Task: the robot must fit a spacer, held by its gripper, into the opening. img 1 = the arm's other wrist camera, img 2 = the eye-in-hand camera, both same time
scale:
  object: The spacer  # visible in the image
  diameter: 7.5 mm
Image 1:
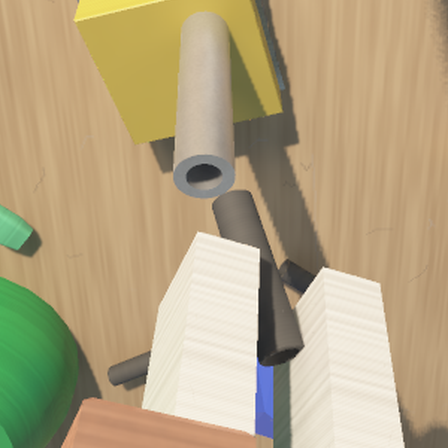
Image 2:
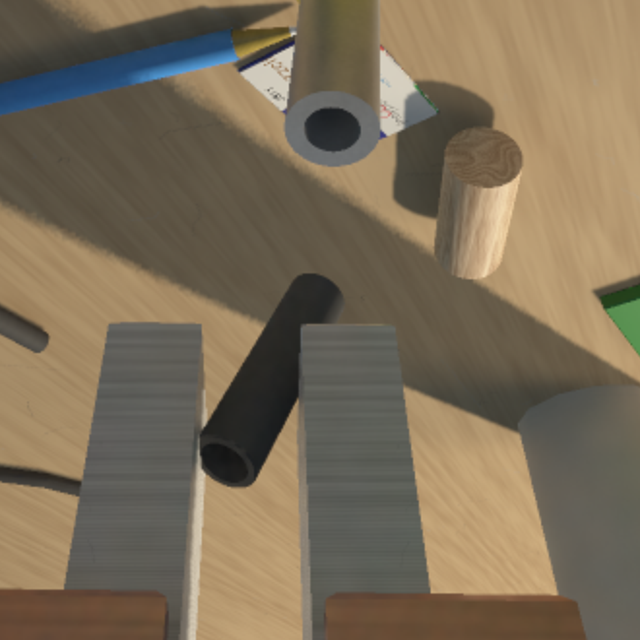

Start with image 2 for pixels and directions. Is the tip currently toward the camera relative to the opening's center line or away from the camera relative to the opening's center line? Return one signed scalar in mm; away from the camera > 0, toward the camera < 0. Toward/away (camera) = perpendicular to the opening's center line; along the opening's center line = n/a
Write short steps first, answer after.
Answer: Image 2: tip at (317, 296), opening at (332, 129)
Image 1: tip at (232, 201), opening at (204, 177)
Let g be the gap along the axis, d the offset away from image 2's camera, and s the offset to the right in image 2
s ≈ -0.6 mm
In image 2 it looks 21.5 mm out along the axis: 0.62 g + 0.79 d = 21.5
In image 1 it looks 4.3 mm out along the axis: 0.71 g - 0.66 d - 0.23 s = 4.3
Solving: g = 18.0 mm, d = 13.1 mm
Answer: 13.1

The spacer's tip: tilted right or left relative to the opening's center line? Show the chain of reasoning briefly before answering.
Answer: Tip at (317, 296)
20 mm back along its center line: (255, 407)
If it were straight, that would be at (308, 432)
The difference has a component of 54.7 px left
At about 8.95 px/mm, that's 54.7 / 8.95 = 6.1 mm
Its rear end leans asin(6.1 / 20) = 18° that way, so its tip points right
Answer: right

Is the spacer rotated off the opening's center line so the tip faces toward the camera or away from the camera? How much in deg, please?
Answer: away, 6°
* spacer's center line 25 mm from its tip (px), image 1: (276, 336)
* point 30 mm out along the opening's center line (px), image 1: (203, 300)
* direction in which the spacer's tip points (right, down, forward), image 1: [-0.31, -0.74, 0.60]
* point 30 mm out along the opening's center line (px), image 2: (322, 297)
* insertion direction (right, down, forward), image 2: [0.10, -0.58, 0.81]
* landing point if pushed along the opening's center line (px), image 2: (323, 201)
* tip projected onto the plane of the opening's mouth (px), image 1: (229, 133)

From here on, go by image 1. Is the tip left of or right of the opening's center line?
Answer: right

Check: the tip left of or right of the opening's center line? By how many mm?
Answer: right, 5.2 mm
